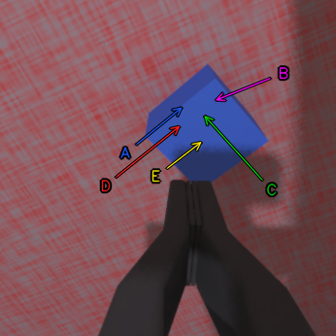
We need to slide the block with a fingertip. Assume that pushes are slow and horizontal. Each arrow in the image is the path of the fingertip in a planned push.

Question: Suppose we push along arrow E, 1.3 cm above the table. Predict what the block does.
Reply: It slides, and turns counterclockwise by about 25° (seen from above).

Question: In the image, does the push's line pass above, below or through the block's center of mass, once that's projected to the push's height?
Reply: Below it

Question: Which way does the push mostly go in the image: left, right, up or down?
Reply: right

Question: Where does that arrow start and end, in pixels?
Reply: From [167, 168] to [200, 142]
